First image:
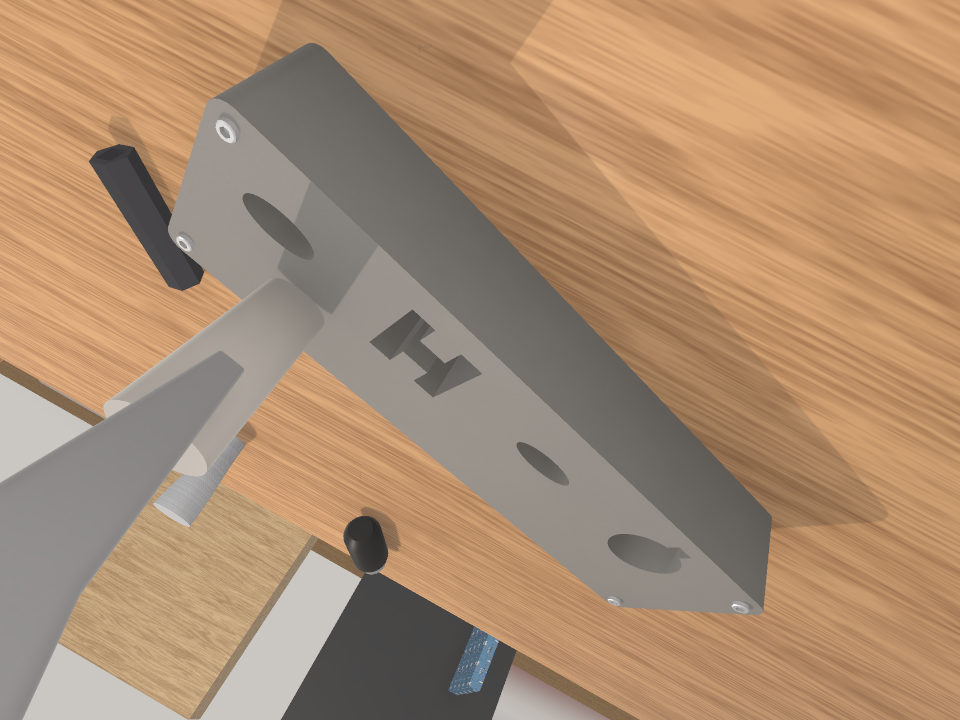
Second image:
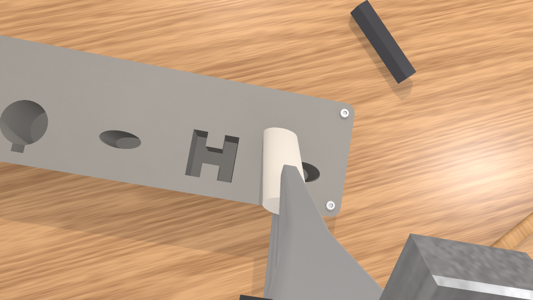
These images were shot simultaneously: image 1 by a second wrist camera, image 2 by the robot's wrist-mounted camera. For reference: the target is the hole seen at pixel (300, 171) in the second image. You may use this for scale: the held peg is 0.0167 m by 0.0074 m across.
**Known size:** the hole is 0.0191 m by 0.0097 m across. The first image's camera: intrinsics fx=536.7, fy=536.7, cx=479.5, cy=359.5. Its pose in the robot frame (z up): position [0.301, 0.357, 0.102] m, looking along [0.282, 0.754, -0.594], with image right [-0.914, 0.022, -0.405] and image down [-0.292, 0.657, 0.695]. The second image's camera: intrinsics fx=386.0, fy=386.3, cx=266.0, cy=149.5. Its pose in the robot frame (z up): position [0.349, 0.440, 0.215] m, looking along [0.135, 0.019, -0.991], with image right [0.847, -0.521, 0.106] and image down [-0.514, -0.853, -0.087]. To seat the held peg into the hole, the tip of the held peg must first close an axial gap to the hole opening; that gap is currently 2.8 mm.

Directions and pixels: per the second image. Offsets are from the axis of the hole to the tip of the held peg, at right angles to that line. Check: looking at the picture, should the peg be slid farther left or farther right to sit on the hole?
Farther right
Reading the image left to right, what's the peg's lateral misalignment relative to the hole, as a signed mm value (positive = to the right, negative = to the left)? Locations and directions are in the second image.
-10.5 mm
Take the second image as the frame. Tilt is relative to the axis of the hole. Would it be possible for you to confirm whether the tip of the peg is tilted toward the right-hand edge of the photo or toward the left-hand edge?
It is tilted toward the right-hand edge.
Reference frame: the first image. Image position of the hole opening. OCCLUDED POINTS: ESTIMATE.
(278, 227)
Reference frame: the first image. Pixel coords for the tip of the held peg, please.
(296, 303)
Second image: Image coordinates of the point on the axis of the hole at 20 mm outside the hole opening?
(309, 170)
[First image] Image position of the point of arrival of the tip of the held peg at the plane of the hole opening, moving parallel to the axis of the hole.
(303, 296)
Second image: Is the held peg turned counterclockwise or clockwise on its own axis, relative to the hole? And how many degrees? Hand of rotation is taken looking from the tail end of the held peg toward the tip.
0.0 degrees
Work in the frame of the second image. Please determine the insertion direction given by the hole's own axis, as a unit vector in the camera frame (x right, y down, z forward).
[-0.11, 0.09, 0.99]
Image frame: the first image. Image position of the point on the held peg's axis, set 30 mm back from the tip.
(243, 354)
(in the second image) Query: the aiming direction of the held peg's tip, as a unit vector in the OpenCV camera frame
[0.00, -0.45, 0.89]
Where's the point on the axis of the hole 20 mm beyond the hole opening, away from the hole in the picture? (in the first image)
(215, 283)
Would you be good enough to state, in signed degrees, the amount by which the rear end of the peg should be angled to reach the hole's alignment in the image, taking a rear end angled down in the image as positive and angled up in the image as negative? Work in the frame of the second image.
-31.8°
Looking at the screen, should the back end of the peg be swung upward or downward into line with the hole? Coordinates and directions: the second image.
upward
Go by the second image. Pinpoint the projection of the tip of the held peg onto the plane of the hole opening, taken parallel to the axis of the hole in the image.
(279, 135)
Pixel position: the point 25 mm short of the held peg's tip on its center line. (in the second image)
(282, 159)
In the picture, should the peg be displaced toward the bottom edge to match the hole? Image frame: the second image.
Yes
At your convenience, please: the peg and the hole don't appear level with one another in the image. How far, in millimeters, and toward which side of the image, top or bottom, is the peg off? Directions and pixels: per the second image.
Toward the top, 17.5 mm
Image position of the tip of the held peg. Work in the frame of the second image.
(280, 135)
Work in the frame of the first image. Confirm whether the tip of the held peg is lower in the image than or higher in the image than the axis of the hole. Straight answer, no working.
Lower
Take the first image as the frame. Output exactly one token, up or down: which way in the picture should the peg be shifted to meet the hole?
up
